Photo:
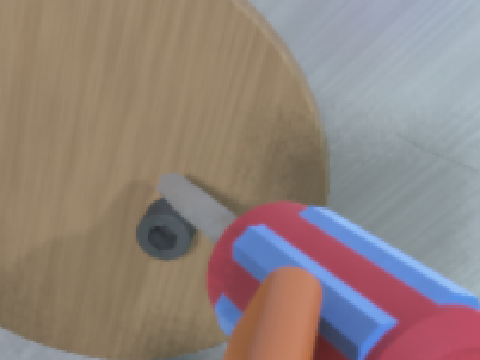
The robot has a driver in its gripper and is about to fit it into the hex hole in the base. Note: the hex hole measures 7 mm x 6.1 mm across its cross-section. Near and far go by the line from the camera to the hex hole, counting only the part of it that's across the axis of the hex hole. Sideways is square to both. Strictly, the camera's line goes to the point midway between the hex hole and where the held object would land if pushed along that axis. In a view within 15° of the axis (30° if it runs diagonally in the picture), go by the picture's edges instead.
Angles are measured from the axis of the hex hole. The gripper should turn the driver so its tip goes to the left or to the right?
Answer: So the tip goes to the right.

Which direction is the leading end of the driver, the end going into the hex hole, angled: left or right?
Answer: left

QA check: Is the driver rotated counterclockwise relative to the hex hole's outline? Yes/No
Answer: No

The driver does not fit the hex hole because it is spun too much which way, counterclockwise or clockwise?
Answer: clockwise

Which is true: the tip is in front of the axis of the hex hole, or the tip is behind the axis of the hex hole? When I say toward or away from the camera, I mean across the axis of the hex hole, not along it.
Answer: in front

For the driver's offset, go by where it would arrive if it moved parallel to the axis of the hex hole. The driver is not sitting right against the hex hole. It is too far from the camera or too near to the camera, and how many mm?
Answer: Too near to the camera, by 15 mm.

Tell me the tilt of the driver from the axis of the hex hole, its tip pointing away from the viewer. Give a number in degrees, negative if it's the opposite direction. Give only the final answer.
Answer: 26

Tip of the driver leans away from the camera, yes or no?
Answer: Yes

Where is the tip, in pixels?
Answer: [170, 185]

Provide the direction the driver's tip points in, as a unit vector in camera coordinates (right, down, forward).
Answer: [-0.52, -0.30, 0.80]

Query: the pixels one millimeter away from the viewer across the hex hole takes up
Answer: 3.8

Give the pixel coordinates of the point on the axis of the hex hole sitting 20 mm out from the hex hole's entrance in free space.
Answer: [136, 288]

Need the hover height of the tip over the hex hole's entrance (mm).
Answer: 4

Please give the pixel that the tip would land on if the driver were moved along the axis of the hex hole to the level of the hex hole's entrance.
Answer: [174, 178]
